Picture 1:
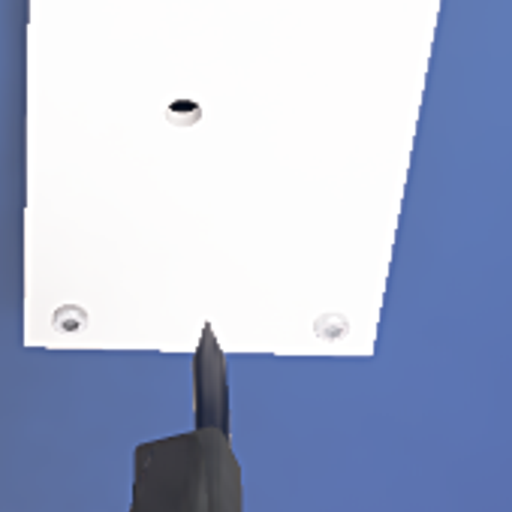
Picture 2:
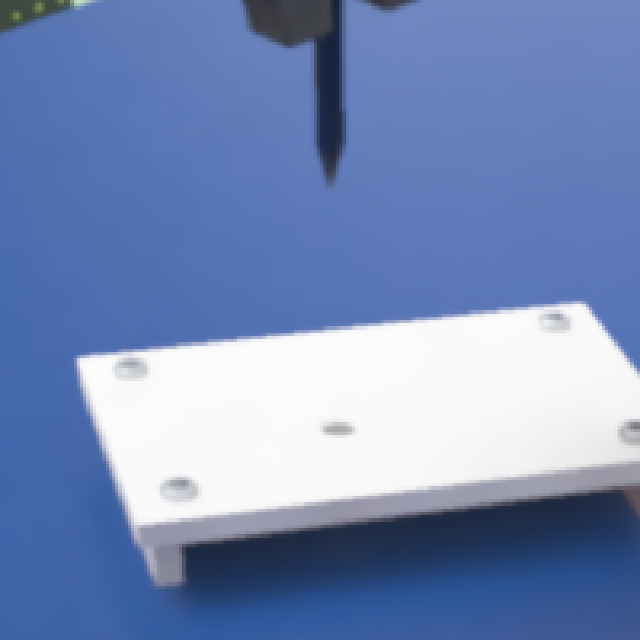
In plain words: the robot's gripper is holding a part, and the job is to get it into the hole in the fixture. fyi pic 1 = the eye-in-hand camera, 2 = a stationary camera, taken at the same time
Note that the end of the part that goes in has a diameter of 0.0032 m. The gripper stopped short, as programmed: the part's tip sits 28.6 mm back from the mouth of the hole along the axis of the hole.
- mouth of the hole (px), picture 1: [183, 116]
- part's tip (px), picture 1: [207, 321]
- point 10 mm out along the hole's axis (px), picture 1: [187, 181]
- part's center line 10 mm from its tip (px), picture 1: [211, 409]
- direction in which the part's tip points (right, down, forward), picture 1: [0.01, -0.56, 0.83]
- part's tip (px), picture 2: [330, 186]
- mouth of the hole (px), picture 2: [339, 426]
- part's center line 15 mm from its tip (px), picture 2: [329, 53]
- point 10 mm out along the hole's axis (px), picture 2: [337, 346]
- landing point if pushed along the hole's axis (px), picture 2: [336, 421]
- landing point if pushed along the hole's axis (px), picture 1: [194, 116]
